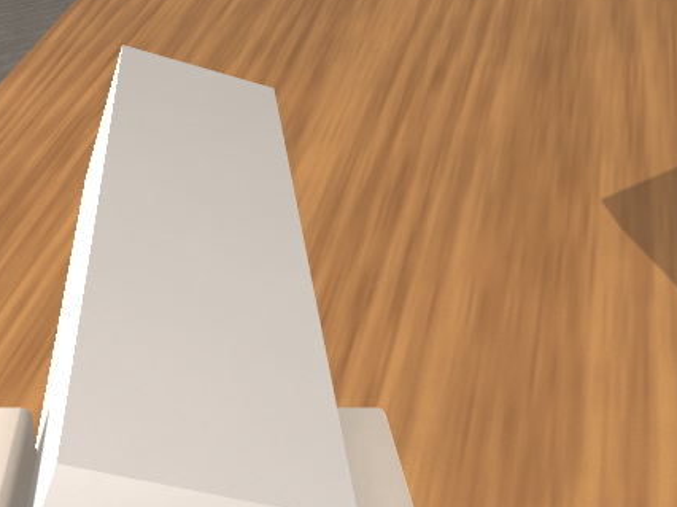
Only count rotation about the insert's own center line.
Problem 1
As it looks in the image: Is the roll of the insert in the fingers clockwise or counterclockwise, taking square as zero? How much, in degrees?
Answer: clockwise, 17 deg

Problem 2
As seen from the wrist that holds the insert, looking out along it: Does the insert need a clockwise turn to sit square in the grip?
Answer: no

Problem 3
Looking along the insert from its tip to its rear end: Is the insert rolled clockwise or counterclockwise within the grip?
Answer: counterclockwise

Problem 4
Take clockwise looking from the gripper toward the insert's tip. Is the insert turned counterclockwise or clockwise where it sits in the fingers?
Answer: clockwise

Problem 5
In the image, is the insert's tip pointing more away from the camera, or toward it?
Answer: away
